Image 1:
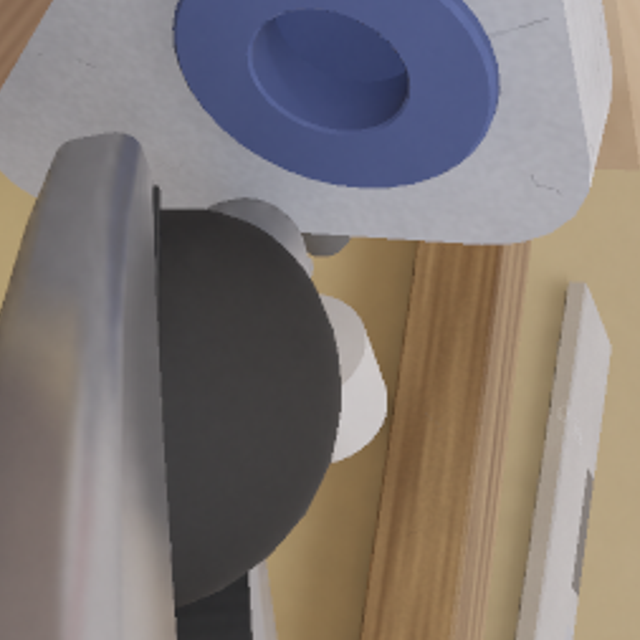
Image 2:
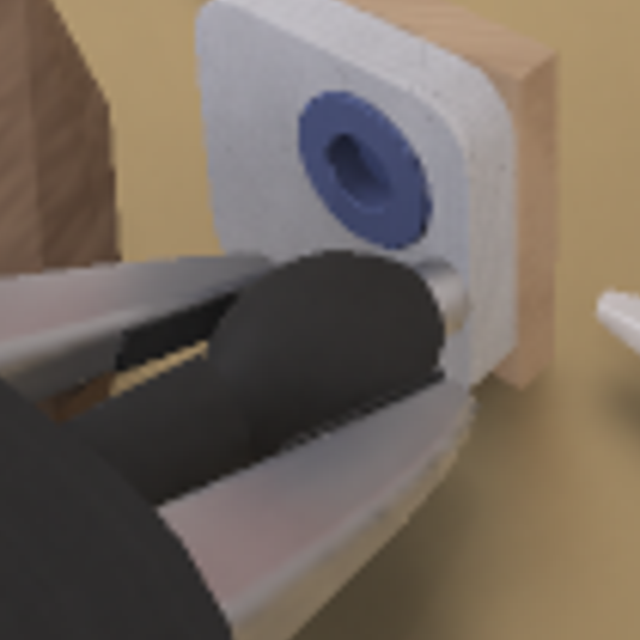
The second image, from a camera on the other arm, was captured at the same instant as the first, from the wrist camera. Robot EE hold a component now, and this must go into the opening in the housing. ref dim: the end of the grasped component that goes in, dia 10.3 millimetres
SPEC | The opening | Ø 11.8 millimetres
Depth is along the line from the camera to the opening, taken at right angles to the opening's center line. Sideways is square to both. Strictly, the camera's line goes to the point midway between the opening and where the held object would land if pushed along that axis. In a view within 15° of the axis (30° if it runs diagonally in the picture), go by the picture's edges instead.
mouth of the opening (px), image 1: (327, 74)
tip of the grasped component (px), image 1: (256, 240)
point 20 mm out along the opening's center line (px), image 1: (239, 279)
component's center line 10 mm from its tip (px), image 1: (212, 312)
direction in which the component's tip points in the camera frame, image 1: [0.41, -0.49, 0.77]
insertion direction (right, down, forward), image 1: [0.37, -0.68, 0.63]
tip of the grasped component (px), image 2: (452, 289)
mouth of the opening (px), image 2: (359, 173)
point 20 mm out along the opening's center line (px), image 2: (255, 252)
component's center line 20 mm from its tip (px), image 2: (328, 355)
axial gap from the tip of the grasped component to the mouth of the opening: 1.1 mm
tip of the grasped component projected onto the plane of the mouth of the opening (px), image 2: (457, 284)
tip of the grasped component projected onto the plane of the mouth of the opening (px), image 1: (261, 230)
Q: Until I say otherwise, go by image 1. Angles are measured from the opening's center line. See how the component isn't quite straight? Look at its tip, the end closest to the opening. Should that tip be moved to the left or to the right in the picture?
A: Left
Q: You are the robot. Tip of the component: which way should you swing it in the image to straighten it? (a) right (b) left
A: b
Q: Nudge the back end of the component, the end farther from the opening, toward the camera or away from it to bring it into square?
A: Away from it
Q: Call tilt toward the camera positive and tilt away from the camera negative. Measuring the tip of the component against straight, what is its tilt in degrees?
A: -12.3°
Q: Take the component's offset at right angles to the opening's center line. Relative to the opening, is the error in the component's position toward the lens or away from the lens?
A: Away from the lens
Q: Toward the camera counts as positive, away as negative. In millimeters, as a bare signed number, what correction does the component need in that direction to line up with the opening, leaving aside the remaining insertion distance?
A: 20.3
